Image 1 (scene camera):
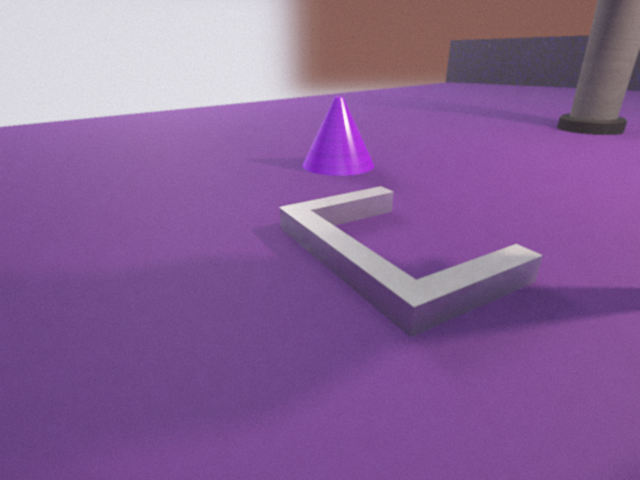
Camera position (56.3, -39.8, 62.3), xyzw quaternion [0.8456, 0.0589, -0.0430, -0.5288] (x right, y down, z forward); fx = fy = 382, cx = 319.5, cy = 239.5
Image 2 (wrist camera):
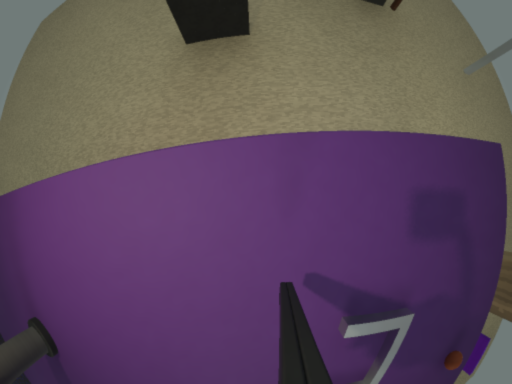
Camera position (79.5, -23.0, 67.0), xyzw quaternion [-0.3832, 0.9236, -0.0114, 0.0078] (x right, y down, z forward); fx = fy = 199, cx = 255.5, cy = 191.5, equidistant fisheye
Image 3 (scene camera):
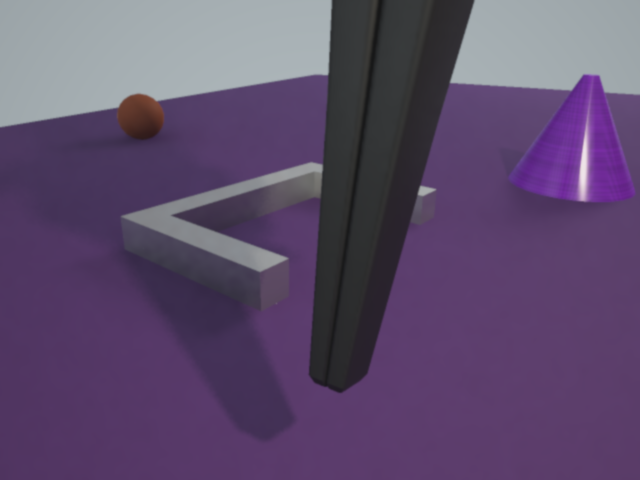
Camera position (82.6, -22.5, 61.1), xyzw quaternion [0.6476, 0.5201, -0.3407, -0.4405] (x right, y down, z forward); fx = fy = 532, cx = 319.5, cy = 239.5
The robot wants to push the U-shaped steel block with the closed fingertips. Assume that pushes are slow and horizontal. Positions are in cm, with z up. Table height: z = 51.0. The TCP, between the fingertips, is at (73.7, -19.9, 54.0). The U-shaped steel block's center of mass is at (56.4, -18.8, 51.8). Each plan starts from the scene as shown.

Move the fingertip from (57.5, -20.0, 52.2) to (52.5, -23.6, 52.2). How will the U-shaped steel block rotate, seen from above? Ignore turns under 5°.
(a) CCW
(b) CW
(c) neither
b

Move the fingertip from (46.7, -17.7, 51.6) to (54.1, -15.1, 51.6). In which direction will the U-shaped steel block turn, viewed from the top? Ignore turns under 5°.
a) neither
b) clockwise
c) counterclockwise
b
